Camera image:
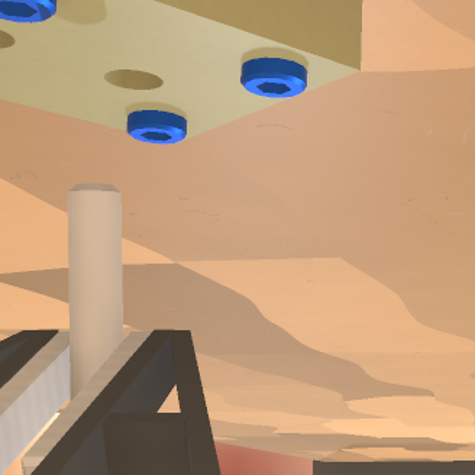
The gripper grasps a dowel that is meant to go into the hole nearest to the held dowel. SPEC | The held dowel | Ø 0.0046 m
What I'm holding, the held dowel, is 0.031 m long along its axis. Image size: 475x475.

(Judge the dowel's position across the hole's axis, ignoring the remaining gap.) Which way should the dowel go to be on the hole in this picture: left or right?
right
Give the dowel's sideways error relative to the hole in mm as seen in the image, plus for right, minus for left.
-2.8 mm
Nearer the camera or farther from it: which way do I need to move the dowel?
Nearer the camera.
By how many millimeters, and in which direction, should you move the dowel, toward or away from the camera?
1.9 mm toward the camera
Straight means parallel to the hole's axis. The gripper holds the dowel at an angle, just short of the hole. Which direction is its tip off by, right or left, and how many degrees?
Left, 4 degrees
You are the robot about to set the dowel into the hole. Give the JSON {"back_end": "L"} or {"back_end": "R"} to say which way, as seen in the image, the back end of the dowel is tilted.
{"back_end": "R"}
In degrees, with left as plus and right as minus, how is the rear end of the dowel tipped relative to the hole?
-4°
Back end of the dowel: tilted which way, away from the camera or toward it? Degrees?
Away from the camera, 10°
